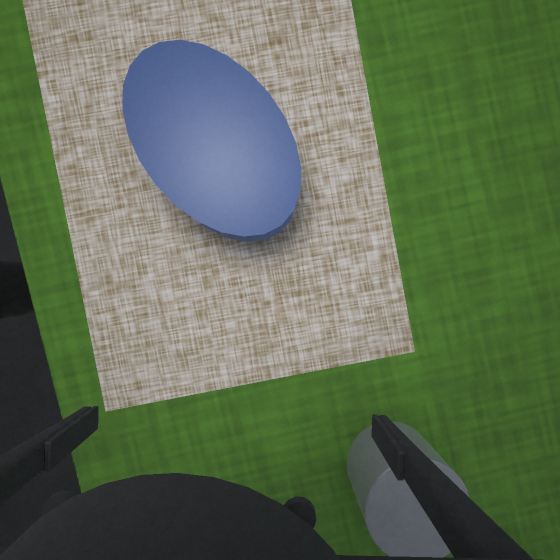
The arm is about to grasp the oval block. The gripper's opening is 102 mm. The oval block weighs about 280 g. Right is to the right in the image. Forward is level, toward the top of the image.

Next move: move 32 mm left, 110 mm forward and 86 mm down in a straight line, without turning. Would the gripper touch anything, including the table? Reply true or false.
true
